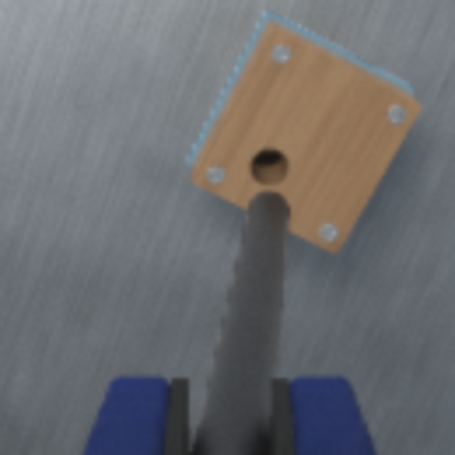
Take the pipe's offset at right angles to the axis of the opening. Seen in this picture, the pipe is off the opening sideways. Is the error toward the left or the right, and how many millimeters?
Toward the left, 1.8 mm
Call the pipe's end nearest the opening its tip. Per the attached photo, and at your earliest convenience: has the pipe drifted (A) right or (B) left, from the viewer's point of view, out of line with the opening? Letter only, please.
B
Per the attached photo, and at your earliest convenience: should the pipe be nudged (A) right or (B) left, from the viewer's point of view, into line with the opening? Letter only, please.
A
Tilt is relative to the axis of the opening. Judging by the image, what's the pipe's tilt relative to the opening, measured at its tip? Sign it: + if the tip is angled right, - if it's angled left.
5°
